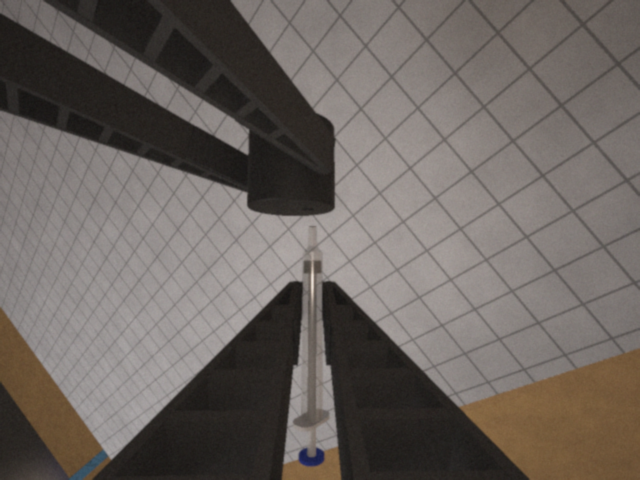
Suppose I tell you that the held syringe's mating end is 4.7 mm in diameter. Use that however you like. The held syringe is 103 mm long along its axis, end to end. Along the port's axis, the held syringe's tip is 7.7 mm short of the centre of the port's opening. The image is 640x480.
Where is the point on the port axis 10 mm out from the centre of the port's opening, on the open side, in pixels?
(307, 230)

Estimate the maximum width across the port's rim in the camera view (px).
12 px

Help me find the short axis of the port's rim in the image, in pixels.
2 px

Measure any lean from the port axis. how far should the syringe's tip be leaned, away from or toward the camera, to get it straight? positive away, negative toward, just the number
-3°

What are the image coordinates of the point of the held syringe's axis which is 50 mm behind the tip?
(312, 332)

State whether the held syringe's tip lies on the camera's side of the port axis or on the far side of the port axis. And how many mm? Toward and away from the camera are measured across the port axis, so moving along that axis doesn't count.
Unclear from this view: probably between 2.0 mm to the far side and 12.0 mm to the far side. A closer look or another angle would help.

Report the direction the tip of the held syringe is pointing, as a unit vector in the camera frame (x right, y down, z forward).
[0.00, -0.99, 0.14]

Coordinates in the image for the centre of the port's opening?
(307, 209)

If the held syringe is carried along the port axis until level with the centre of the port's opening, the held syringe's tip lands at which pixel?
(312, 211)

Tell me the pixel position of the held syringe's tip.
(312, 226)

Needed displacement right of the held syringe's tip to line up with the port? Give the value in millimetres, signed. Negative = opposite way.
-2.3

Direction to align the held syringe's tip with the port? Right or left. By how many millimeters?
left, 2.3 mm
